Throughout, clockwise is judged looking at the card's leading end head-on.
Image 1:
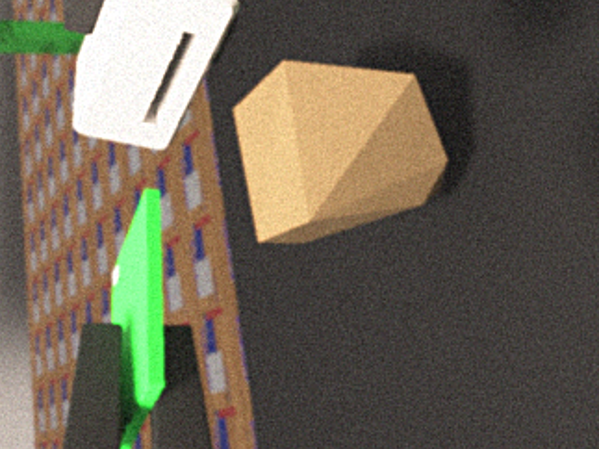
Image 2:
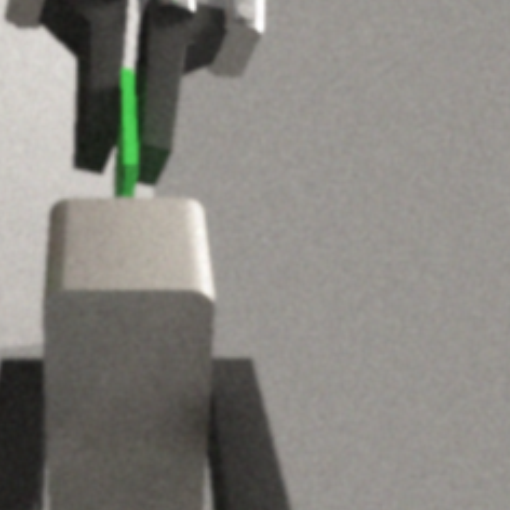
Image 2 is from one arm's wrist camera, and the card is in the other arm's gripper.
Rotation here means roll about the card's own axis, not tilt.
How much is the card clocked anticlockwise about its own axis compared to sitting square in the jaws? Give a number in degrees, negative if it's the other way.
12
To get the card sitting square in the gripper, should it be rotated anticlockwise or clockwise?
clockwise
